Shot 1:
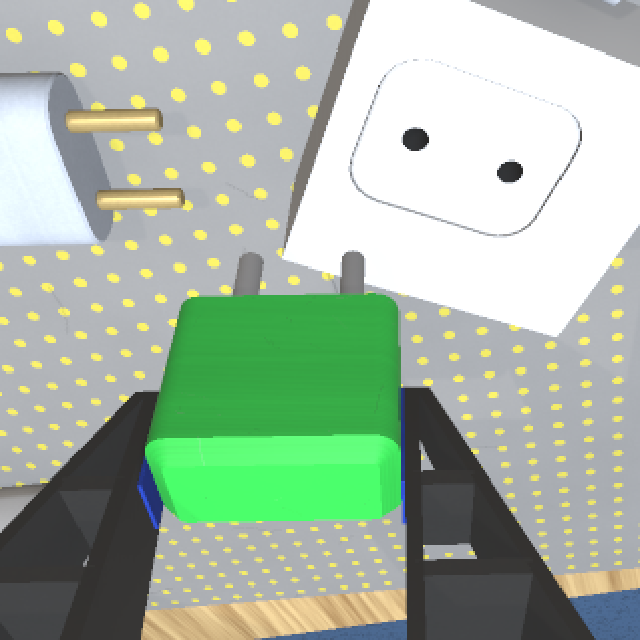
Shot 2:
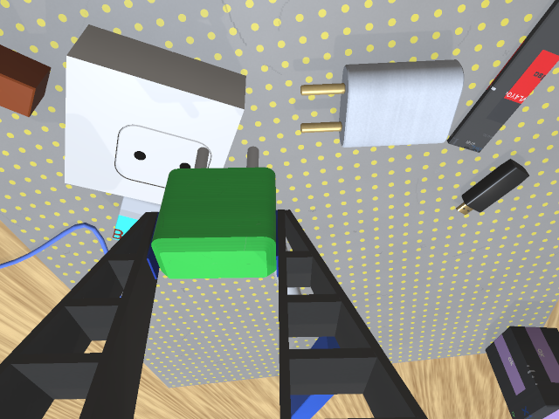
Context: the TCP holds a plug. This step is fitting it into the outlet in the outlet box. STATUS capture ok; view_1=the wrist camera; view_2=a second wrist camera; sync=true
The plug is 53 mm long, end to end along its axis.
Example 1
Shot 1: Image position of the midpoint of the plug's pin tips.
(302, 259)

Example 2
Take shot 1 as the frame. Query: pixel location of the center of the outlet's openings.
(463, 156)

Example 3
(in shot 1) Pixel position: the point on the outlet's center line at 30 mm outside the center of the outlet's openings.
(470, 264)

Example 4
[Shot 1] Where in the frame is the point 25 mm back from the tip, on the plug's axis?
(291, 355)

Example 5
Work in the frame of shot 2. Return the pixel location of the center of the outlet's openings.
(162, 161)

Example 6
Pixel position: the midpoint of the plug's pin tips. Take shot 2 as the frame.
(228, 150)

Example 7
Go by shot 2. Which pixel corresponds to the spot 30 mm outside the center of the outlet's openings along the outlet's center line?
(149, 212)

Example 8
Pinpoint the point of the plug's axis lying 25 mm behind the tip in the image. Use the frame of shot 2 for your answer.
(223, 197)

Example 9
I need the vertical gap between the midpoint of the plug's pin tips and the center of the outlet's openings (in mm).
12

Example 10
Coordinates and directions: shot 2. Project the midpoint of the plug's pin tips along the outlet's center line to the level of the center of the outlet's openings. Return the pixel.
(230, 131)

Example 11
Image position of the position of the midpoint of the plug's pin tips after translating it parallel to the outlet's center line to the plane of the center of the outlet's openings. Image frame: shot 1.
(308, 219)

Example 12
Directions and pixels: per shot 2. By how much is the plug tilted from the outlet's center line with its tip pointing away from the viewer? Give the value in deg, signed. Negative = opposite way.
-2

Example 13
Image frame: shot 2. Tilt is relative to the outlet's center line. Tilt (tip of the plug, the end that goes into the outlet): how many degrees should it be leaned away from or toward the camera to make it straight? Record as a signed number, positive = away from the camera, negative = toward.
2°

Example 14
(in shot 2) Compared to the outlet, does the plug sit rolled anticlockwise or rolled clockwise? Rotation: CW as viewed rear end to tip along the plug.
Anticlockwise

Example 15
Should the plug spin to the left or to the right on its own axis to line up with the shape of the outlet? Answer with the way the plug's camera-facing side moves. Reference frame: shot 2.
Right

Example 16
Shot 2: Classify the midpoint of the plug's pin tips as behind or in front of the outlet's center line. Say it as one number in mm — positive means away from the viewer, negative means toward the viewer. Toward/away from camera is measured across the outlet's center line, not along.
-22

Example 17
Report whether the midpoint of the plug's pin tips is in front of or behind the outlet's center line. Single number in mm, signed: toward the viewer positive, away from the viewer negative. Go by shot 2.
22

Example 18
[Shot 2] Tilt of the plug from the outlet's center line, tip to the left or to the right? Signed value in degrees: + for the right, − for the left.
1
